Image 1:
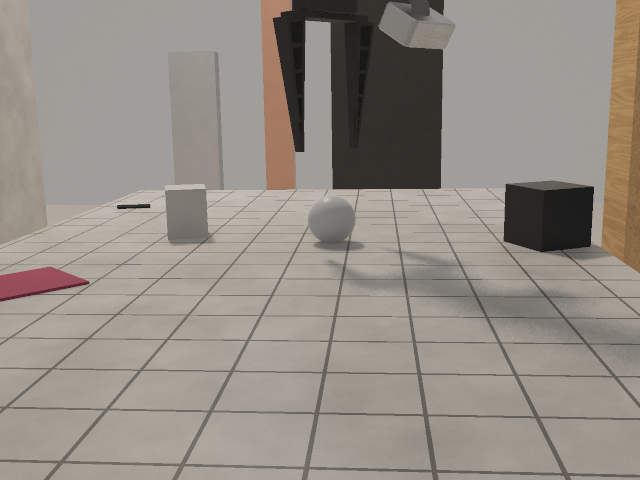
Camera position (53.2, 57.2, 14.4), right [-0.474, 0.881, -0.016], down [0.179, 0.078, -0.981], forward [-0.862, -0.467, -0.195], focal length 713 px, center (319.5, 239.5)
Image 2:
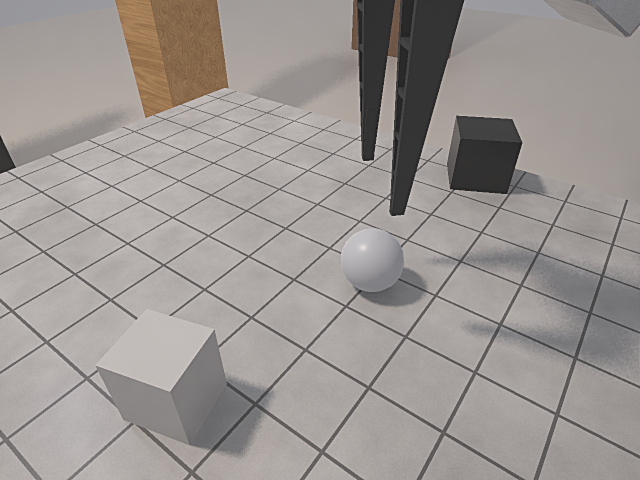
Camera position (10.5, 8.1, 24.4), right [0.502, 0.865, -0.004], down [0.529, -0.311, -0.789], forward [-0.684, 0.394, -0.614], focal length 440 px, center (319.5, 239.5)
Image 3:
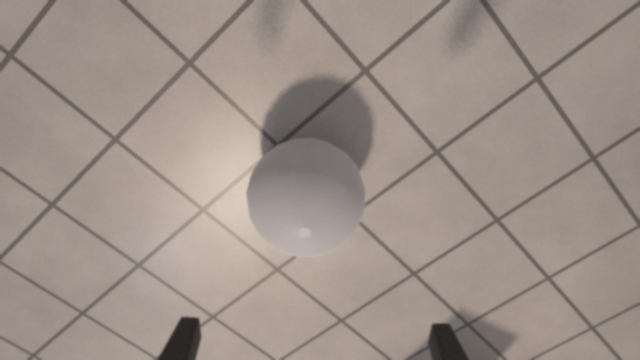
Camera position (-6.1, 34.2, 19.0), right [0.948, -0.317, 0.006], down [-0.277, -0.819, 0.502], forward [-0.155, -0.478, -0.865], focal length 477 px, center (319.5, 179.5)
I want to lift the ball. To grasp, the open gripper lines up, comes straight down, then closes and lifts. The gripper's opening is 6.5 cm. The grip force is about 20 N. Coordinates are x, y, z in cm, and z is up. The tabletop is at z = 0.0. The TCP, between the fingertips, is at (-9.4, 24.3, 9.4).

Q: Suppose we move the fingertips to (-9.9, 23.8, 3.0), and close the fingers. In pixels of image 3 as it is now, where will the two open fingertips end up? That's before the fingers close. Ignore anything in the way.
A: (229, 214) and (389, 219)

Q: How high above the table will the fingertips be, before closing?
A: 3.0 cm

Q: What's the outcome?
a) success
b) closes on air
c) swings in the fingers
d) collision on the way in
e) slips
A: a
